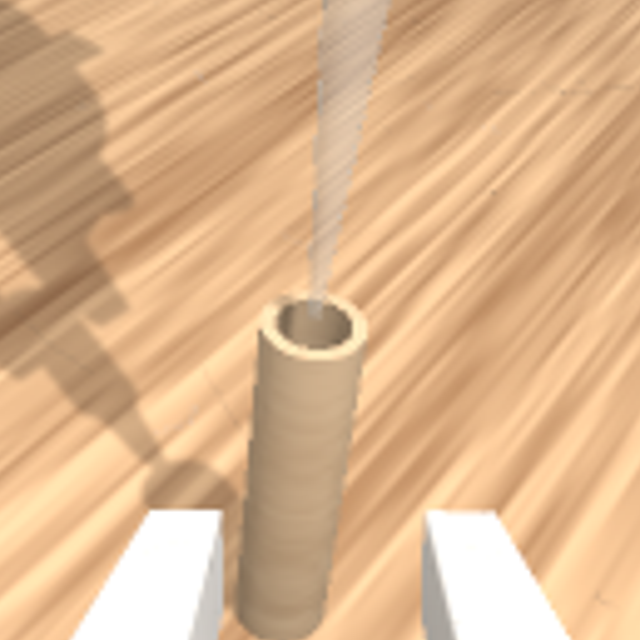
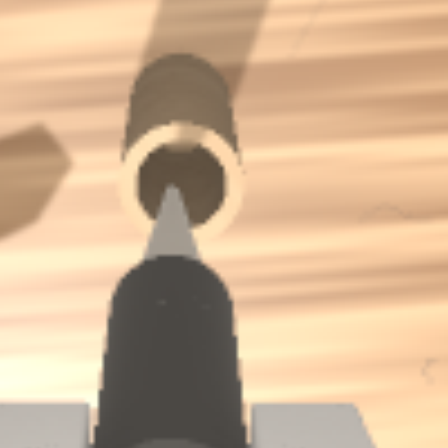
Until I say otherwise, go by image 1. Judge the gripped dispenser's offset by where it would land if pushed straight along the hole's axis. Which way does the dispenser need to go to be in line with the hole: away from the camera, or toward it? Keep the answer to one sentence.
It needs to go away from the camera.
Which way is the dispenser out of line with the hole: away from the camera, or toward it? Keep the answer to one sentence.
It is out of line toward the camera.
